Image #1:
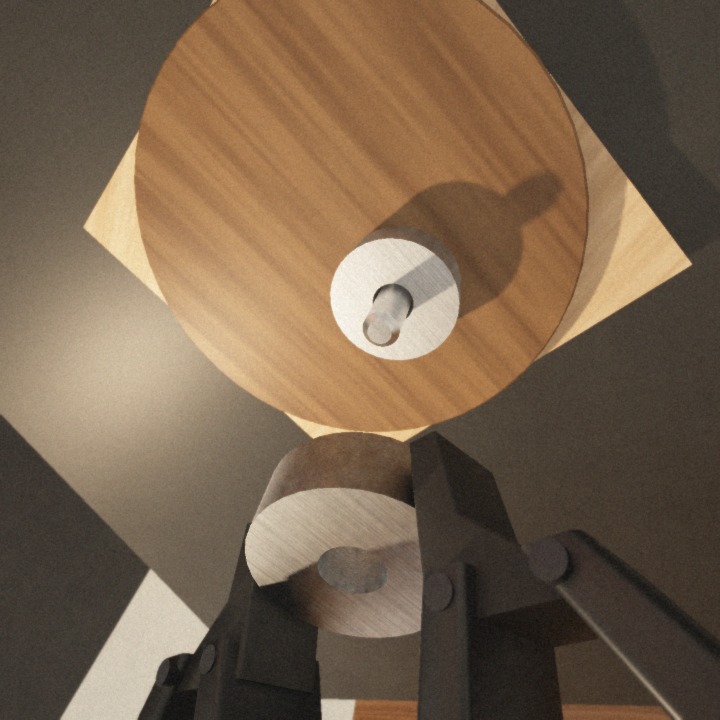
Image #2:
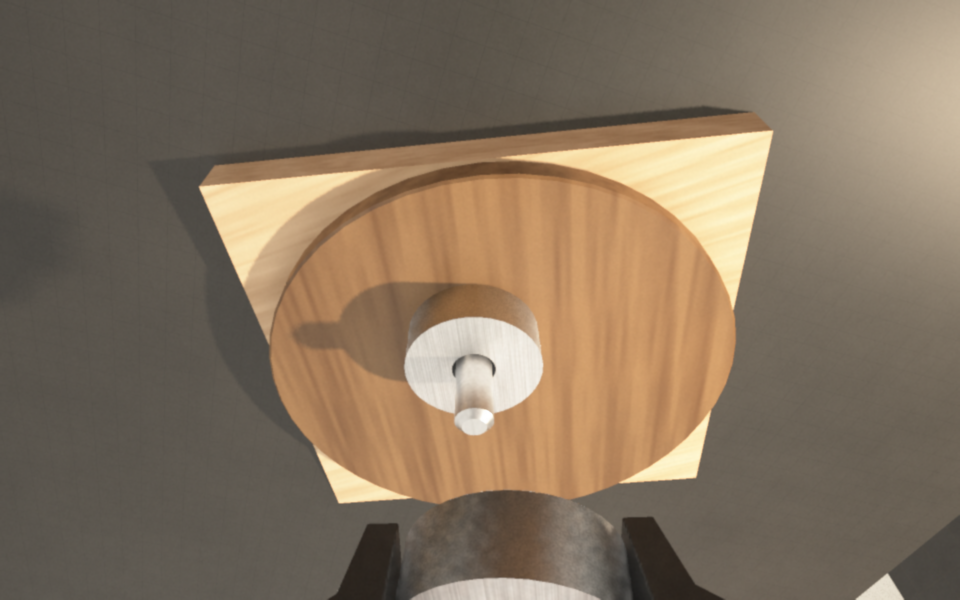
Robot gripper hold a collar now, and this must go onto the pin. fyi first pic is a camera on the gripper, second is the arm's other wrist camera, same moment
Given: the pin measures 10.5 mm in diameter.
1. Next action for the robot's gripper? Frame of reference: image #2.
Tilt the collar's back end 5° to the right and 3° away from the viewer, pivoting on its leading end. Move the collar 8 mm to the left and 18 mm away from the viewer. Then push it straight on.
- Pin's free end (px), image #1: (379, 332)
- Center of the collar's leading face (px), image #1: (363, 508)
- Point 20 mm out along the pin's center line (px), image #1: (362, 370)
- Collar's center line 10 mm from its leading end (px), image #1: (356, 547)
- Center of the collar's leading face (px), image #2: (514, 557)
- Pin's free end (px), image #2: (474, 427)
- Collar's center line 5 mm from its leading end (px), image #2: (513, 583)
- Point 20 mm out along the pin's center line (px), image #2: (475, 495)
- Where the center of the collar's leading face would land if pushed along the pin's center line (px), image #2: (503, 379)
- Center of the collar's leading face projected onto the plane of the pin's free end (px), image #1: (398, 391)
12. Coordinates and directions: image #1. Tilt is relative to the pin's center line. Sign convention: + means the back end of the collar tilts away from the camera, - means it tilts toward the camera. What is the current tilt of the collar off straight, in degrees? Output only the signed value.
-2
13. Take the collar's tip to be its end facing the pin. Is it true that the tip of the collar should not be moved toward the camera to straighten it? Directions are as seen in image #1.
No
